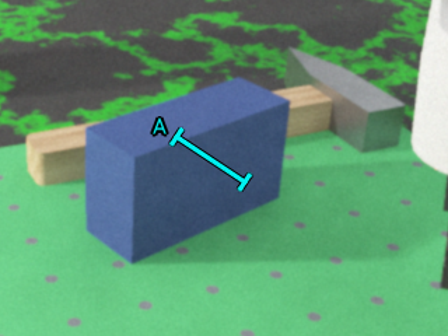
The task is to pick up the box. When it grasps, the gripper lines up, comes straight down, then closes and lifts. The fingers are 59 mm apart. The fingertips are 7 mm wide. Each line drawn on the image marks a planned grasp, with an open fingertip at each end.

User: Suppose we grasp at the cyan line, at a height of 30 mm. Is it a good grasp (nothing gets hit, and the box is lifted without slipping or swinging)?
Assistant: Yes
